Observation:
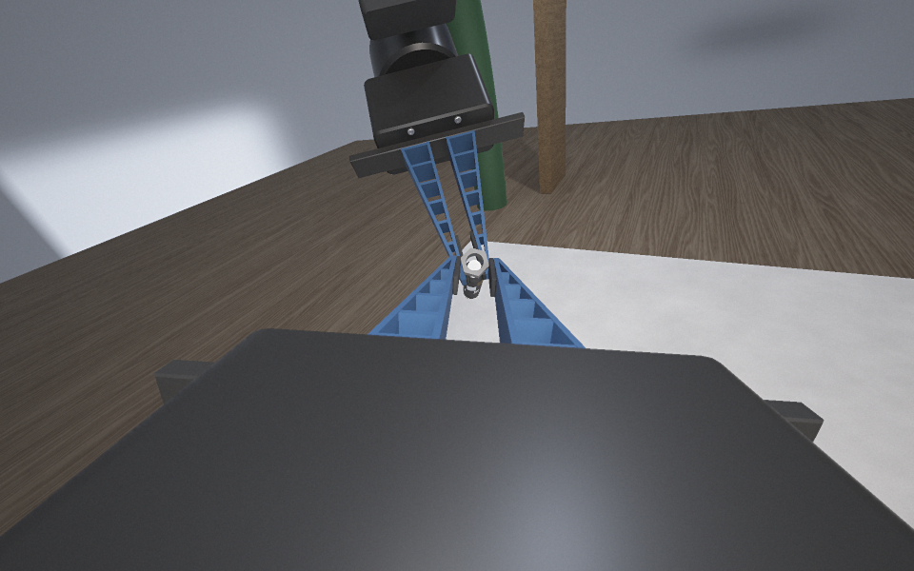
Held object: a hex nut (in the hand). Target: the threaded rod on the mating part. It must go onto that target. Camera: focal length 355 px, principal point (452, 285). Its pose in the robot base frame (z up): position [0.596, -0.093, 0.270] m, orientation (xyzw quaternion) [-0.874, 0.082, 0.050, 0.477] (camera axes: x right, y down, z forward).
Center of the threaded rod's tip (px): (474, 266)
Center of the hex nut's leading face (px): (474, 264)
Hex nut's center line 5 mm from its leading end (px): (474, 262)
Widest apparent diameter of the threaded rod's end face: 13 px
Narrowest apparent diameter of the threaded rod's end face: 13 px
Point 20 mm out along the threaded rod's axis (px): (475, 258)
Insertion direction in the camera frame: [0.04, 0.14, 0.99]
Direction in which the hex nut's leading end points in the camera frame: [0.04, 0.14, 0.99]
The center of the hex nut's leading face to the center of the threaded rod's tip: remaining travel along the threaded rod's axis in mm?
Unclear from nearly end-on: about 17 to 39 mm. A look from the side would settle it.
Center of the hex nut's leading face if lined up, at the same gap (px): (475, 256)
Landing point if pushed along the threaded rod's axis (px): (473, 273)
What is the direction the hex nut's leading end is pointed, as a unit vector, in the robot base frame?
[0.00, 0.75, -0.66]
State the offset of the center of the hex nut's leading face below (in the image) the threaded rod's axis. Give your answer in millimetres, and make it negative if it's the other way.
4
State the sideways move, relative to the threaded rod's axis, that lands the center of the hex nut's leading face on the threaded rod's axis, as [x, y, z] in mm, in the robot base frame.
[1.3, 2.6, 2.9]
